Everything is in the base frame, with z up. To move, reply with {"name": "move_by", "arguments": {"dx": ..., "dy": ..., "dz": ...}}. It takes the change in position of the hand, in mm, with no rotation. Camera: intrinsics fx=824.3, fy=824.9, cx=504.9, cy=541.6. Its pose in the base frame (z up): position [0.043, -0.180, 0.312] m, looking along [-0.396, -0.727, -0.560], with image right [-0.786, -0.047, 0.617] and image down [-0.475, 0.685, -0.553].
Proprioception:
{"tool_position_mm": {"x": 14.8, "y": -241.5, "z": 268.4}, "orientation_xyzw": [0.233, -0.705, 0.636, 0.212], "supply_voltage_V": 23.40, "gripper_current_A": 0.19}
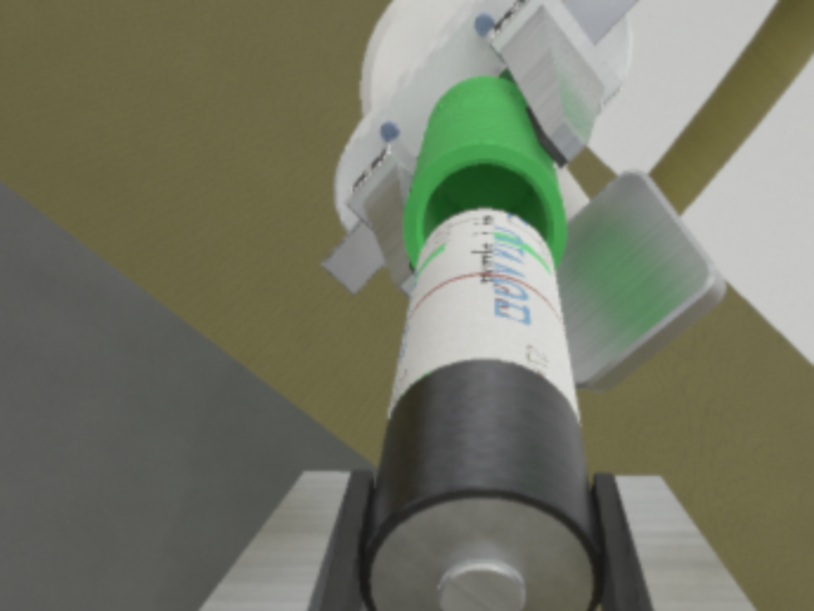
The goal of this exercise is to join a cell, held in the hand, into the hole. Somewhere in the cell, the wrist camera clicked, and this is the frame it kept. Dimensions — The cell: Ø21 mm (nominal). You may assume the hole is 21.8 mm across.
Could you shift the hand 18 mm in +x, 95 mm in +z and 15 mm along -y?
{"name": "move_by", "arguments": {"dx": 18.0, "dy": -15.0, "dz": 95.0}}
